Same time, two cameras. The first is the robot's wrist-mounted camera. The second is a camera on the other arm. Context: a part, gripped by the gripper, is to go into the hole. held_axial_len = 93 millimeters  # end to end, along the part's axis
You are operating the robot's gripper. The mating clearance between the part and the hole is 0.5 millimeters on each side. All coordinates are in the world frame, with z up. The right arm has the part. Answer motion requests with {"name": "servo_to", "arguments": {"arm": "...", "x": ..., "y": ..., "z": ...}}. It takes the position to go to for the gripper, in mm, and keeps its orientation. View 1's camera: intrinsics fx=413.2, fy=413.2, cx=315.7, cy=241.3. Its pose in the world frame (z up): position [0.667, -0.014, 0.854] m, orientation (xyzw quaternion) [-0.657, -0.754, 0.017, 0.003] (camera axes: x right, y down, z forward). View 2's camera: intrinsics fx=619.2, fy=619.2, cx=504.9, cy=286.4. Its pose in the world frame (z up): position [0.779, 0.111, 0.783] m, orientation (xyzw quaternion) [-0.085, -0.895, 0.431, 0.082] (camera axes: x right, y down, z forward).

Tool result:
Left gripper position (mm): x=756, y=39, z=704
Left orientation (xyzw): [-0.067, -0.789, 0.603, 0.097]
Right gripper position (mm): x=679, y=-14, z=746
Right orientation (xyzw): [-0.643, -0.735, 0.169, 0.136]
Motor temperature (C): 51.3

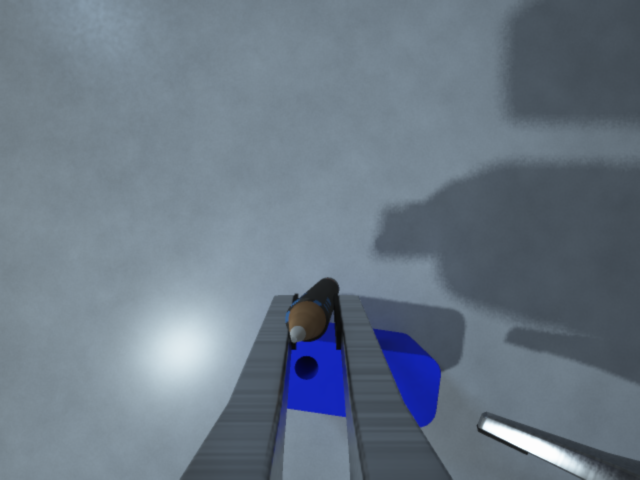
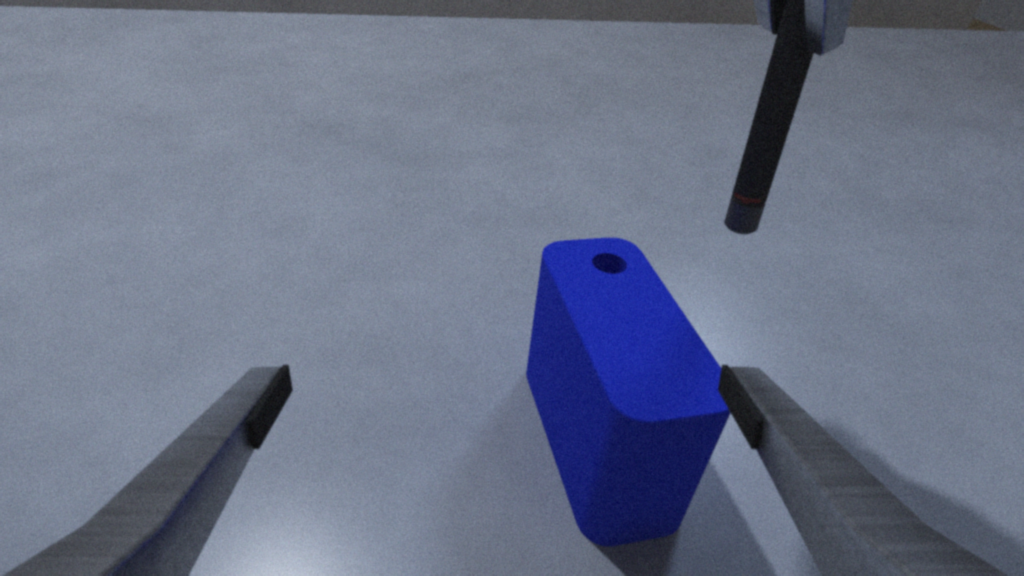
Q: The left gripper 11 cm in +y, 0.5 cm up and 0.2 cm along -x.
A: {"name": "servo_to", "arguments": {"arm": "left", "x": 754, "y": 149, "z": 709}}
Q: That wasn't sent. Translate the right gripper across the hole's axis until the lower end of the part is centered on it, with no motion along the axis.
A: {"name": "servo_to", "arguments": {"arm": "right", "x": 713, "y": -18, "z": 746}}
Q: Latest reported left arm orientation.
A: [-0.067, -0.789, 0.603, 0.097]
